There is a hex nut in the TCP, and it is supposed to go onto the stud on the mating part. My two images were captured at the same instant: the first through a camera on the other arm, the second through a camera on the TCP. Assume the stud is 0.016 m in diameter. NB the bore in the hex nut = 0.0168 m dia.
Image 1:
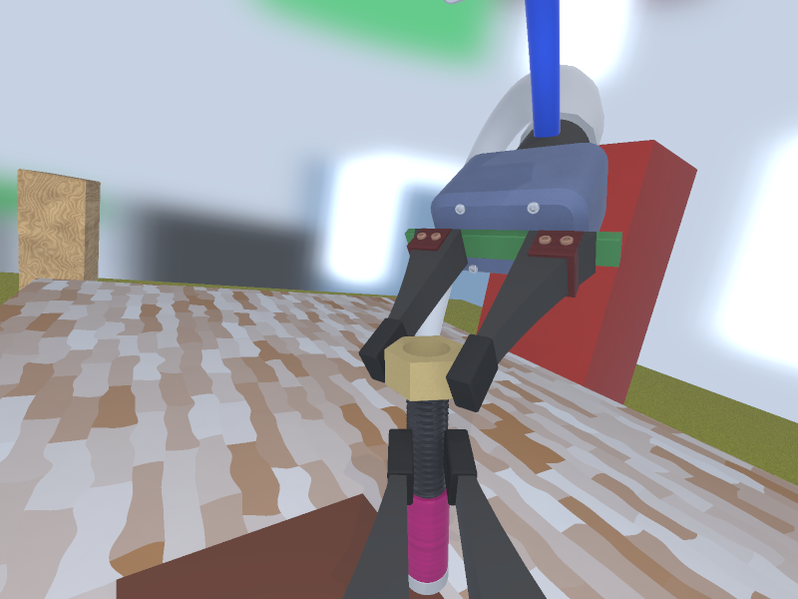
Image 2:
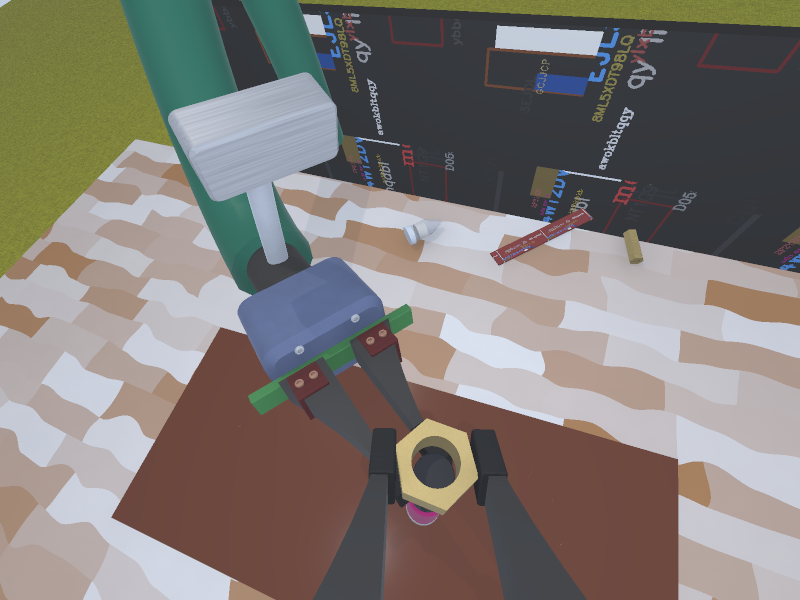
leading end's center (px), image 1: x=426, y=383
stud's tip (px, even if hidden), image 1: x=427, y=381
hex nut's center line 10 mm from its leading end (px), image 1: x=426, y=357
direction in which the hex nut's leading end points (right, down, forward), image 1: [0.01, 0.97, 0.23]
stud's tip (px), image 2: x=434, y=474
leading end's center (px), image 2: x=433, y=469
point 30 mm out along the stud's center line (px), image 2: x=441, y=454
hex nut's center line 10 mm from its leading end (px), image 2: x=435, y=463
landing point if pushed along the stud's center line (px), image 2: x=433, y=469
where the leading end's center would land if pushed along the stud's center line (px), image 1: x=426, y=383

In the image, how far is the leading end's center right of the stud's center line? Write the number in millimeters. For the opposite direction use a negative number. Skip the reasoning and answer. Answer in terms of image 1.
-0.6

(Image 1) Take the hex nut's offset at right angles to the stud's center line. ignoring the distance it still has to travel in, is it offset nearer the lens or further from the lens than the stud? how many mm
nearer the lens, 1.5 mm

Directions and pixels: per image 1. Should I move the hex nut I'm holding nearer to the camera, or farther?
I should move it farther.
